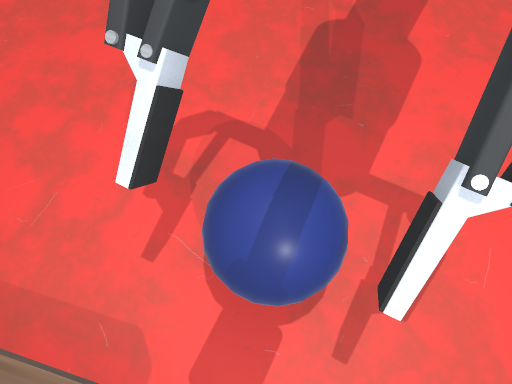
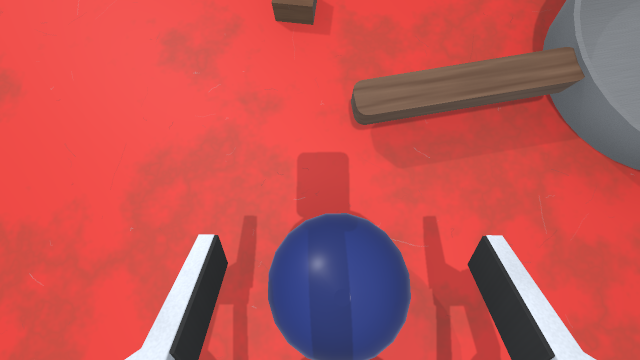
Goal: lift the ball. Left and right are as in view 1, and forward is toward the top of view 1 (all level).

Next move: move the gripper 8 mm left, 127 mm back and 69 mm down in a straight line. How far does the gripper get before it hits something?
About 83 mm
